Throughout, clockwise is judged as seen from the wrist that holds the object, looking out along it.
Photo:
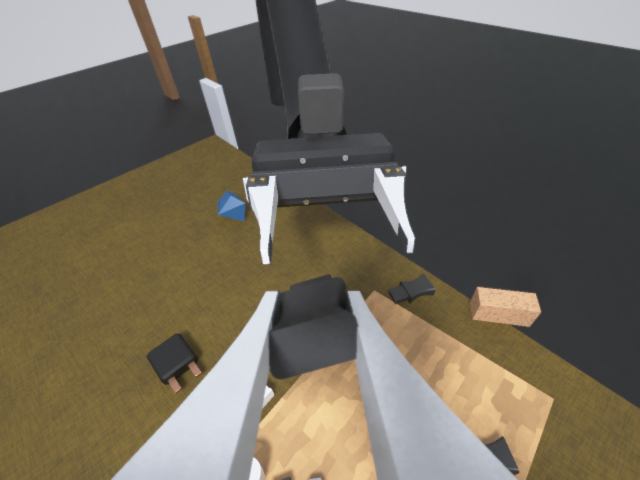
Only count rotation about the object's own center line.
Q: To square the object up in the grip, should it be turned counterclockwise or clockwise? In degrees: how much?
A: clockwise, 16.2°
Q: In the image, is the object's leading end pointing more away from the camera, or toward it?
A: away
